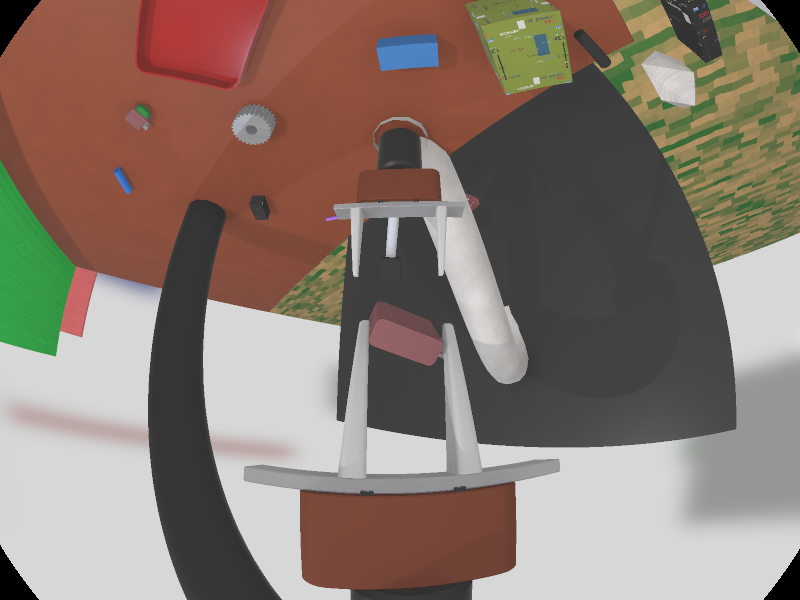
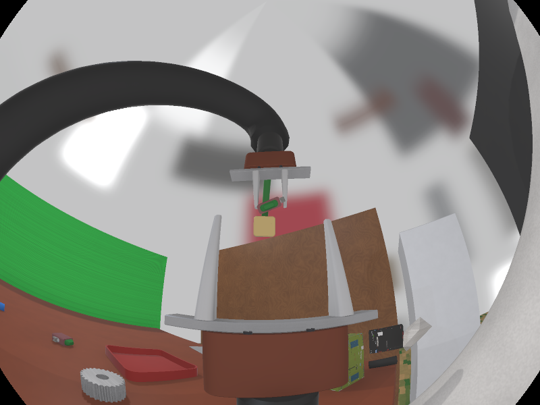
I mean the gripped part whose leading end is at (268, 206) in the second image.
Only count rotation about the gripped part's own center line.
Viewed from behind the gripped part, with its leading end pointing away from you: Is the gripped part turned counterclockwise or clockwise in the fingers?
clockwise
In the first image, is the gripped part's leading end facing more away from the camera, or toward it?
away
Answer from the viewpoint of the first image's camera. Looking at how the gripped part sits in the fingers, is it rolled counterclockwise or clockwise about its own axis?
clockwise
